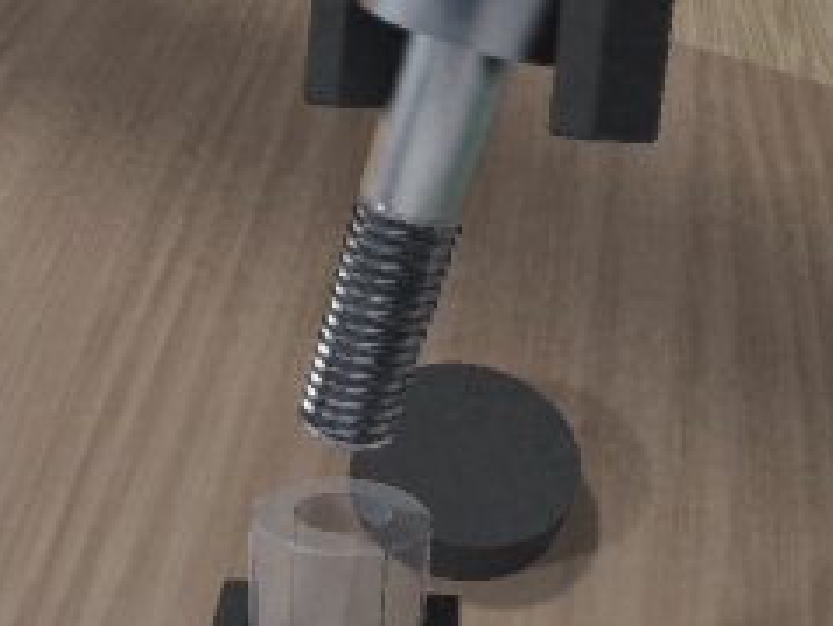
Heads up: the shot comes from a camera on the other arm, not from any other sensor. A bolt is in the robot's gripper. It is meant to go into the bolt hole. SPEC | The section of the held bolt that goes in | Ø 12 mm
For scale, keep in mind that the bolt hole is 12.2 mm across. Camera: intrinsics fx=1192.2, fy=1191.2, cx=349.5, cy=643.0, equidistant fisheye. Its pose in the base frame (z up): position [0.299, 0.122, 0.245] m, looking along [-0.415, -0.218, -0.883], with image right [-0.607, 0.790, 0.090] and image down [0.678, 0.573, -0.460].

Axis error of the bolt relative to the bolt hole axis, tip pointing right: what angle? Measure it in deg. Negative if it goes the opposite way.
-12
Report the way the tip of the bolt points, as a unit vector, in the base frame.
[0.36, 0.07, -0.93]
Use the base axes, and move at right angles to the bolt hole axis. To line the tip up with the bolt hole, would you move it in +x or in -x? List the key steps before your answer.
Move right ≈ 0.1 mm, along [-0.58, 0.81, 0.06]
Move away from the camera ≈ 5.4 mm, along [-0.71, -0.47, -0.52]
x: 0.1 × -0.58 + 5.4 × -0.71 = -3.9 mm
Answer: -x
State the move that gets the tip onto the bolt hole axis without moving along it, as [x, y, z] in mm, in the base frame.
[-3.9, -2.4, -2.8]
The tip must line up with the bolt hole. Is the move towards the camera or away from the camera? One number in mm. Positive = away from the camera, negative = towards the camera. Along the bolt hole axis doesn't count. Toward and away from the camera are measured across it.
5.4
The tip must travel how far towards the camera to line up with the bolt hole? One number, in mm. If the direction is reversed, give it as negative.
-5.4
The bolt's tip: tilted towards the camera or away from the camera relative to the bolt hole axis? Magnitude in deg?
Away, 11°
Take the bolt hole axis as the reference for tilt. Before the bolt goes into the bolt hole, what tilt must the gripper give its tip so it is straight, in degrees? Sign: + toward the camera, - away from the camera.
+11°
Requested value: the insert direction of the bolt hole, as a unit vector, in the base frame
[0.39, 0.34, -0.85]
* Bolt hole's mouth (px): (342, 511)
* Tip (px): (345, 424)
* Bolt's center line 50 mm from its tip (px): (470, 17)
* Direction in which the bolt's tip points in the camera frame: [-0.25, 0.72, 0.65]
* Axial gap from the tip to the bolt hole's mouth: 13.9 mm
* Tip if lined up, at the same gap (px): (346, 408)
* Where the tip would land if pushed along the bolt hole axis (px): (340, 530)
